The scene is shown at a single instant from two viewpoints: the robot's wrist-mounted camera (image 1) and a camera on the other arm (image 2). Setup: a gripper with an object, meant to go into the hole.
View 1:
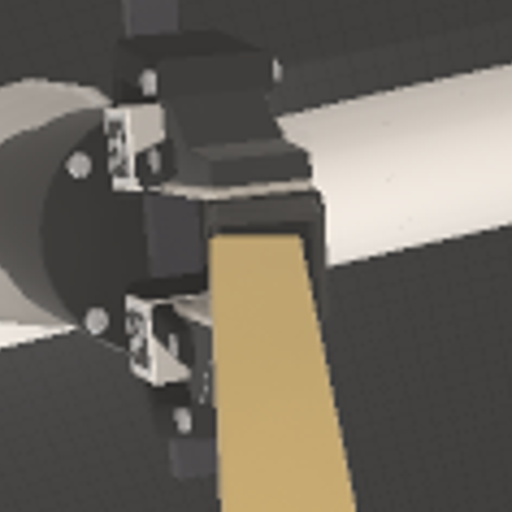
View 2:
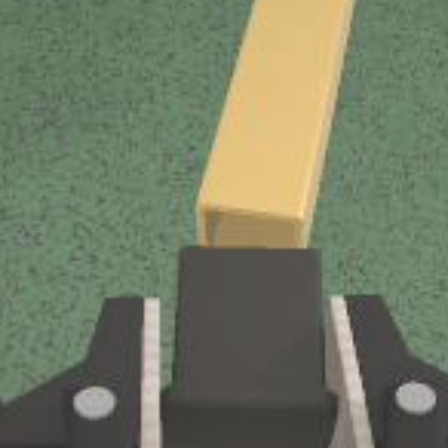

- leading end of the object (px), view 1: [255, 277]
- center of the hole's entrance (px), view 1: [270, 270]
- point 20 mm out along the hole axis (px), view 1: [275, 293]
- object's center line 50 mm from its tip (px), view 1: [271, 412]
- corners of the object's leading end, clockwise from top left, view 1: [209, 237], [300, 235], [300, 317], [211, 319]
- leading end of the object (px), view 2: [249, 242]
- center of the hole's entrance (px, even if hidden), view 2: [248, 287]
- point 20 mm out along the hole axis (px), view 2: [249, 177]
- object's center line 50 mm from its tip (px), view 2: [304, 14]
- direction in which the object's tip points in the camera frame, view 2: [-0.23, 0.84, -0.49]
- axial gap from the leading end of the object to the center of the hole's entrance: 5.7 mm
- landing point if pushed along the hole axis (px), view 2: [249, 276]
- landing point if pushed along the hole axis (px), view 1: [254, 271]

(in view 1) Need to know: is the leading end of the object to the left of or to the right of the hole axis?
left

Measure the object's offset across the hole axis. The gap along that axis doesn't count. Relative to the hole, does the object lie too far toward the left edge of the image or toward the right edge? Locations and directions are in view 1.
It lies too far toward the left edge.

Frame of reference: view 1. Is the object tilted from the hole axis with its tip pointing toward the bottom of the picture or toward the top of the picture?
up

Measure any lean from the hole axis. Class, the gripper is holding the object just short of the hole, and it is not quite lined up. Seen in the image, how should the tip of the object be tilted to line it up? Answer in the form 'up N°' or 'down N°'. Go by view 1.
down 11°

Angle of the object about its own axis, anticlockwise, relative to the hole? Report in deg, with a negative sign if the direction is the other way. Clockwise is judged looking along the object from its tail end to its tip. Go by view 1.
-3
